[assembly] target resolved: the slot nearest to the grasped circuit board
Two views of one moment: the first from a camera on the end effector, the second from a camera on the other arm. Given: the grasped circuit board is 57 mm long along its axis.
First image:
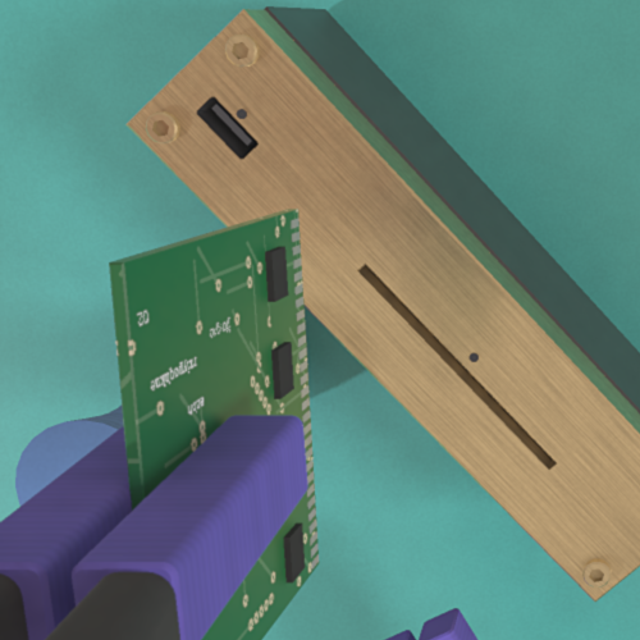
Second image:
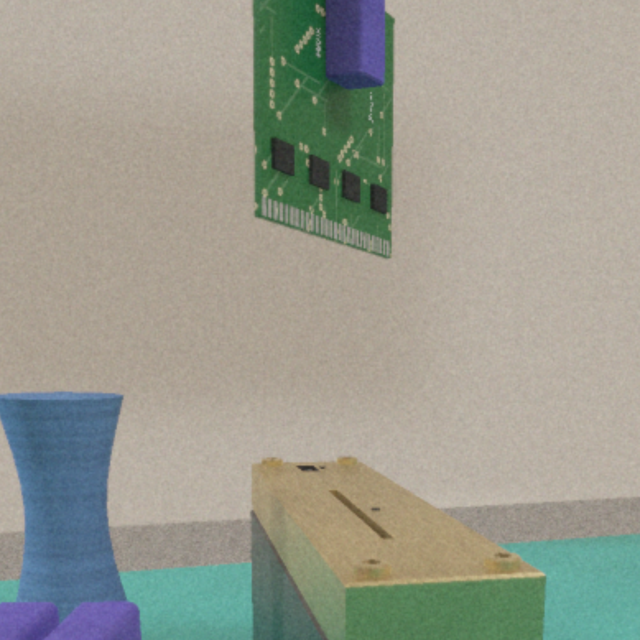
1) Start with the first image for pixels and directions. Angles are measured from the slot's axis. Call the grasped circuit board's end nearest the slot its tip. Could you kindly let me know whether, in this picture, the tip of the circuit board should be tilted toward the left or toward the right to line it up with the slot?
The tip should be tilted toward the left.
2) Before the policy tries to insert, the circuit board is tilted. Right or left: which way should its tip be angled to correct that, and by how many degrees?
Left, 2 degrees
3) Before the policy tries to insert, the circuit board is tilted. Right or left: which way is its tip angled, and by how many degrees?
Right, 2 degrees
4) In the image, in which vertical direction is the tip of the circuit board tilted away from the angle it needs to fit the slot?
Down
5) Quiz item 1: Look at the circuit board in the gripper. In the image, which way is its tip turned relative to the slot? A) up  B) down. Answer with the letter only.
B
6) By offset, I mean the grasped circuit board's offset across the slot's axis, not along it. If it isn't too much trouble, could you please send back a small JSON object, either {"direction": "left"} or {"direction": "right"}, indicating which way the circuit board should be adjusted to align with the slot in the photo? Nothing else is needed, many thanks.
{"direction": "right"}
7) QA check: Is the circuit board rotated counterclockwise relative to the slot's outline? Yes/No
No
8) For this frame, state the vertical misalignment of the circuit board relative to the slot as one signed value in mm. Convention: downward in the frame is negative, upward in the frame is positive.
+14.2 mm
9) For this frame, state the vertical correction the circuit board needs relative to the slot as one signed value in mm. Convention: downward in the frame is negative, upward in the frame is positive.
-14.2 mm
